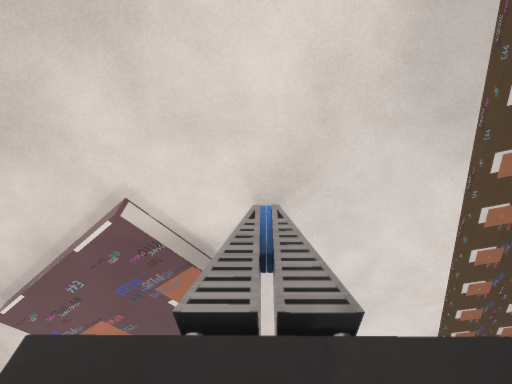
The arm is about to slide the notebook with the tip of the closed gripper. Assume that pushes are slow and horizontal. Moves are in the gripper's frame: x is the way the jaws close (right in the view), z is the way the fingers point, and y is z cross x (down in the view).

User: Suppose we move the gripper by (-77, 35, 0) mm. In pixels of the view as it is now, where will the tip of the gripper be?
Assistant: (115, 267)

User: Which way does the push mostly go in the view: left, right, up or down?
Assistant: left

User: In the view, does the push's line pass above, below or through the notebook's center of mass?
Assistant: Above it

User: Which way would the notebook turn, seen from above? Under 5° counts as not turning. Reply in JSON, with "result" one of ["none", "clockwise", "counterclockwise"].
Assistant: {"result": "counterclockwise"}

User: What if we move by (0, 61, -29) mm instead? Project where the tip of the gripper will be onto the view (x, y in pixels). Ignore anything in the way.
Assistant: (267, 352)

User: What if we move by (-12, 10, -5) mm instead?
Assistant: (238, 239)
